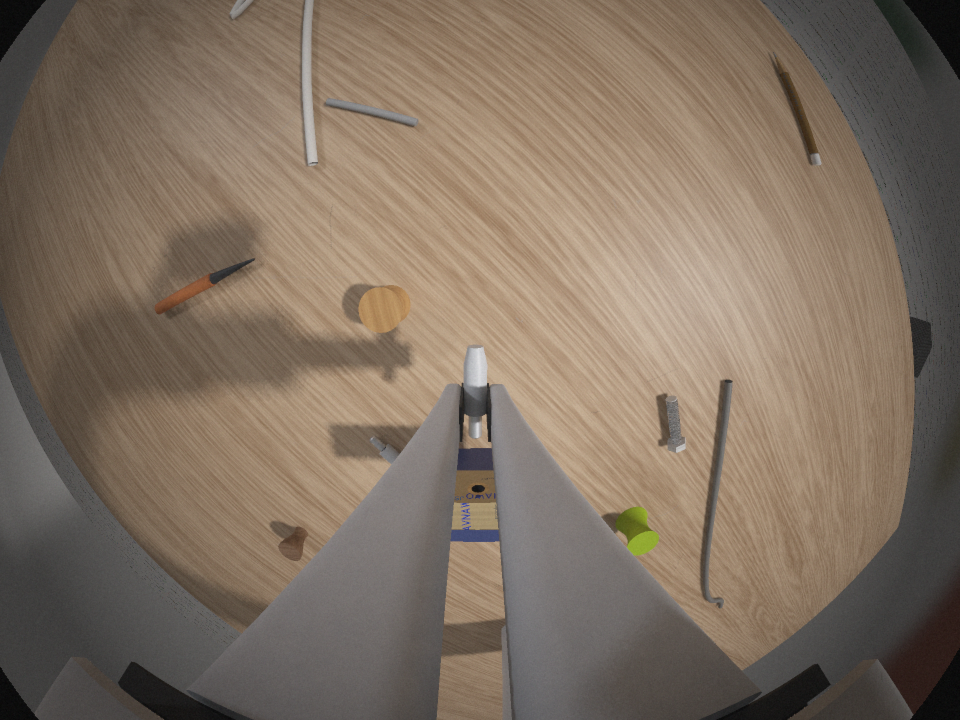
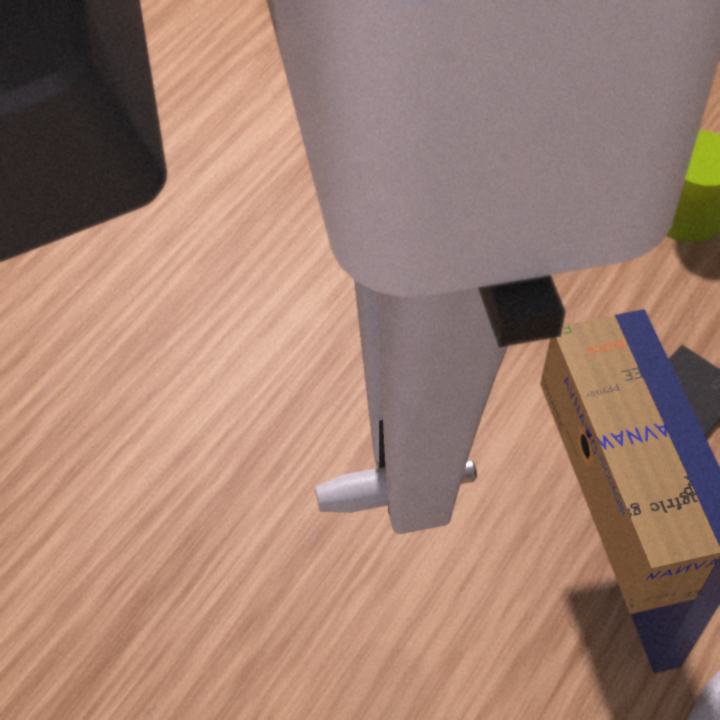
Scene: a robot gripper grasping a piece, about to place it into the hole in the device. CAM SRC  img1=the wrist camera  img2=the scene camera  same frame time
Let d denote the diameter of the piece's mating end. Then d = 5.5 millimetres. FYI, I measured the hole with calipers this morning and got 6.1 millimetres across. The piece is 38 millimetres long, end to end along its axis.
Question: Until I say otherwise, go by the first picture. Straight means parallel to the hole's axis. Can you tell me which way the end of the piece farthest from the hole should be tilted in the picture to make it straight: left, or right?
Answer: Left
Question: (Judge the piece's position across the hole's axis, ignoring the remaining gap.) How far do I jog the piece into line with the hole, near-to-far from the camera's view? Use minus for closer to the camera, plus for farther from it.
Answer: +1 mm
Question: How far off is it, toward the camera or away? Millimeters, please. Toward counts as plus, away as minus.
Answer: +1 mm
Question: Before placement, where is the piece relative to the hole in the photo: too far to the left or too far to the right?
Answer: It's too far to the left.
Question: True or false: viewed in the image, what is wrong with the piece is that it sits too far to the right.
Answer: False
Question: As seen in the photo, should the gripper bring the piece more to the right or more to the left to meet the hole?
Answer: It should bring it more to the right.
